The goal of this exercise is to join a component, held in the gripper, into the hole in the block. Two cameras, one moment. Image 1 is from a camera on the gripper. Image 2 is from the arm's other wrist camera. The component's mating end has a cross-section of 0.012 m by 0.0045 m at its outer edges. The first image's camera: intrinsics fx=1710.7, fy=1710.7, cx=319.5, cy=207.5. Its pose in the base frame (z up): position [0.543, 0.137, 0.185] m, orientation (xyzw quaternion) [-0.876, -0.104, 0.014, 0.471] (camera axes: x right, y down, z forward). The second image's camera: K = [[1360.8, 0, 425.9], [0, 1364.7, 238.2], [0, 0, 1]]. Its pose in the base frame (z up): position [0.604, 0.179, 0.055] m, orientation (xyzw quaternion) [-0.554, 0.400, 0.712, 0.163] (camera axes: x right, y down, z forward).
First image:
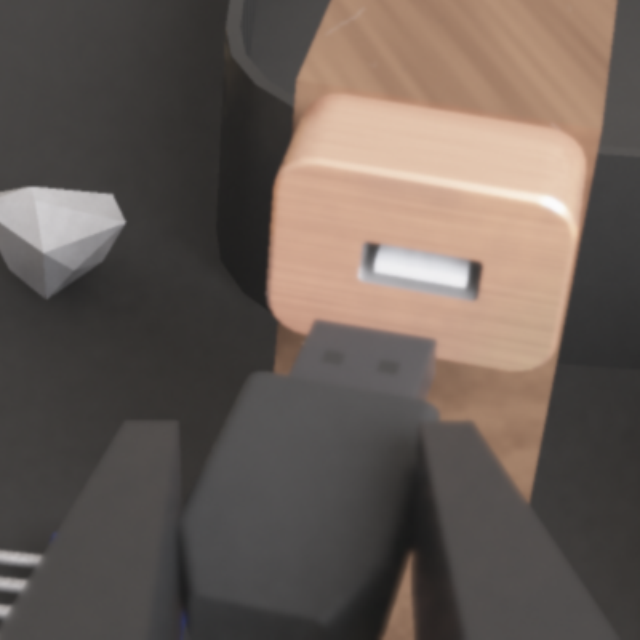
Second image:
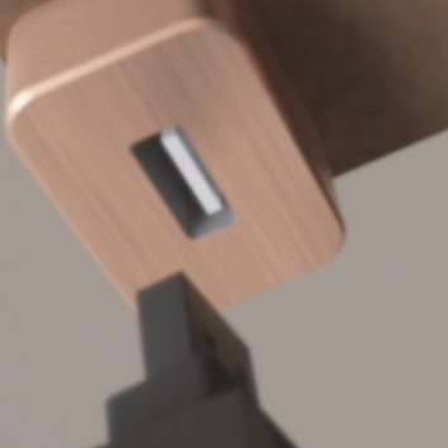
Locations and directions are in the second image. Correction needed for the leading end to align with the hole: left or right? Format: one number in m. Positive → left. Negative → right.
-0.0007
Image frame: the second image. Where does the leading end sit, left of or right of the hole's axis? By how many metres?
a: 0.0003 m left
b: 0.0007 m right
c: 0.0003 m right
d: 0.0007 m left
d
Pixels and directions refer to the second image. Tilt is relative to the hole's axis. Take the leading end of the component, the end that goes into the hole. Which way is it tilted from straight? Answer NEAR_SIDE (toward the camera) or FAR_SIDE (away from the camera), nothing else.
NEAR_SIDE
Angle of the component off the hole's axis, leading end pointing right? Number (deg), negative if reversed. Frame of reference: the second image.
-1
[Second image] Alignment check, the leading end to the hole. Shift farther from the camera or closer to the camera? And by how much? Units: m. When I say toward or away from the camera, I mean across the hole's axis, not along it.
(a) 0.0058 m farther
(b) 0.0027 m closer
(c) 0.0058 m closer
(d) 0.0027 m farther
b
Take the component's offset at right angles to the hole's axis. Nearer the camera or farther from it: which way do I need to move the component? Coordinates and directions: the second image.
Nearer the camera.
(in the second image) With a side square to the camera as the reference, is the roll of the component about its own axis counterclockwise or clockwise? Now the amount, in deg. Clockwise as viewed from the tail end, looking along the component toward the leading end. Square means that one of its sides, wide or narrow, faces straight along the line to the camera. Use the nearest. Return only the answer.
24° counterclockwise
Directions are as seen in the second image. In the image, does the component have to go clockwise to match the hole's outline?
Yes.
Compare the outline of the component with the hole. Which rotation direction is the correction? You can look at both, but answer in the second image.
Clockwise
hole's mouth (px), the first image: [420, 271]
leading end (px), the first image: [374, 345]
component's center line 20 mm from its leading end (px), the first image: [319, 481]
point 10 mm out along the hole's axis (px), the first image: [405, 328]
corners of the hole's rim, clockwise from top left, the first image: [362, 240], [484, 261], [477, 302], [358, 281]
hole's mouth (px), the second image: [184, 184]
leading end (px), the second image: [194, 320]
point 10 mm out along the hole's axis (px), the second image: [193, 253]
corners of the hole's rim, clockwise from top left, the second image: [126, 145], [178, 122], [239, 220], [189, 241]
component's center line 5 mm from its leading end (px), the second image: [200, 363]
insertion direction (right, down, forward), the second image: [-0.21, -0.63, 0.75]
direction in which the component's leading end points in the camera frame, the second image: [-0.23, -0.68, 0.70]
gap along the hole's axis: 0.0155 m
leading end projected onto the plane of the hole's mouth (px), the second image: [180, 208]
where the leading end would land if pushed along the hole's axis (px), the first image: [400, 255]
